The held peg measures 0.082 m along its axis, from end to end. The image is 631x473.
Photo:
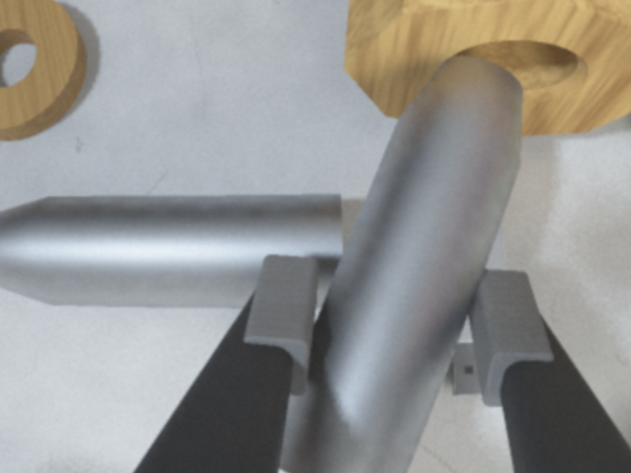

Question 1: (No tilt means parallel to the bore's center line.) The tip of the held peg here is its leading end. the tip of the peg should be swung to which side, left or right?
left
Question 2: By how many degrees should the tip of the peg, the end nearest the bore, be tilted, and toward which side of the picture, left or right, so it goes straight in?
17.6° to the left
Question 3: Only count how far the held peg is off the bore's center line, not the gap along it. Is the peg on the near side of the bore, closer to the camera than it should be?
Yes
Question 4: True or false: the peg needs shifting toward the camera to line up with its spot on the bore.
False
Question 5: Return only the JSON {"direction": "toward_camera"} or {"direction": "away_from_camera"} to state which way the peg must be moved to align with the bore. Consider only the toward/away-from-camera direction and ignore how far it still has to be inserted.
{"direction": "away_from_camera"}
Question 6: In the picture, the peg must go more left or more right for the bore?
More right
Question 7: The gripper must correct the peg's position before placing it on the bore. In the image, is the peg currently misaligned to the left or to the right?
To the left
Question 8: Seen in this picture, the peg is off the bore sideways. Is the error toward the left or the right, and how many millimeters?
Toward the left, 6.7 mm
